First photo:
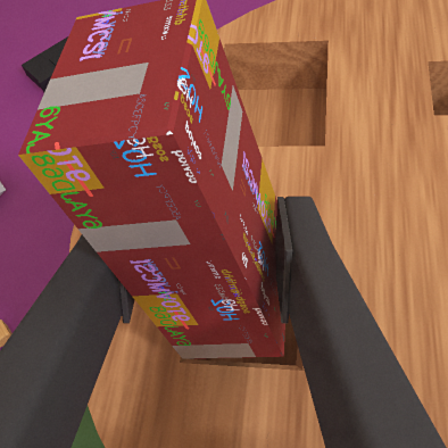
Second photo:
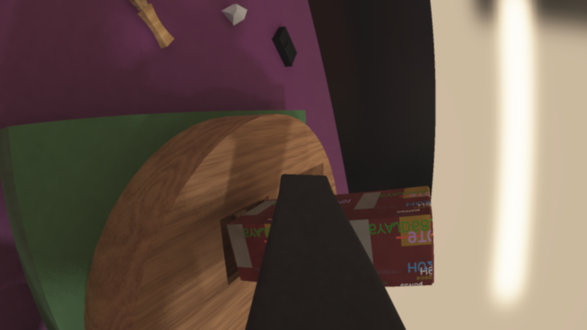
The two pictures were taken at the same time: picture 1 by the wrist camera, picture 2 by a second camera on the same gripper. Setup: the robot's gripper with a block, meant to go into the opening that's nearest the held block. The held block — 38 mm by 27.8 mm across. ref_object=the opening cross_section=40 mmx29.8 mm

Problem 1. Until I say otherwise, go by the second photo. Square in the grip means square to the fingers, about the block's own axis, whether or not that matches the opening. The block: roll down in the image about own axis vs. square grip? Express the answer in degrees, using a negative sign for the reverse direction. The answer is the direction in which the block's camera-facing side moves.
-6
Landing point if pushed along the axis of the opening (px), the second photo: (246, 236)
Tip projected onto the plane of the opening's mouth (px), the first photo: (241, 302)
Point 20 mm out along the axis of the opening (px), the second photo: (284, 243)
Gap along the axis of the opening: 0.43 cm
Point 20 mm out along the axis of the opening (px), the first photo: (239, 258)
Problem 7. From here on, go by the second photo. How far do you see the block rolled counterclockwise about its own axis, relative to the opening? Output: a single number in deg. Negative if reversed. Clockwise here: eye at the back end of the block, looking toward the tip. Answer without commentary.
1
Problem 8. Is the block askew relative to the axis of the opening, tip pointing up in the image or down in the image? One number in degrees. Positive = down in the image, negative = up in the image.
8
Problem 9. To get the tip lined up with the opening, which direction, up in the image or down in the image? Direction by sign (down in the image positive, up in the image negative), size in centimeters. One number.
0.03
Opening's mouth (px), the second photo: (249, 237)
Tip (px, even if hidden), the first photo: (239, 295)
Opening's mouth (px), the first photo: (248, 293)
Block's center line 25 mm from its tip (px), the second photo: (299, 237)
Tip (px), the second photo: (253, 237)
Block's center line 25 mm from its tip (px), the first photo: (213, 246)
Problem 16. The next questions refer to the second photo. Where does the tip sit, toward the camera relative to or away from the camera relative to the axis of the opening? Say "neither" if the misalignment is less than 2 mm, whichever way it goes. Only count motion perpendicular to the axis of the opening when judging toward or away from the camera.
Toward
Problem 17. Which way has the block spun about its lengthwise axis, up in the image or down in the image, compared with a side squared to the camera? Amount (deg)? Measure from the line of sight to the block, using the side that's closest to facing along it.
23 degrees down
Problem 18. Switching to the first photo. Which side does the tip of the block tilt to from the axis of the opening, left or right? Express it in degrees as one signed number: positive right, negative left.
8
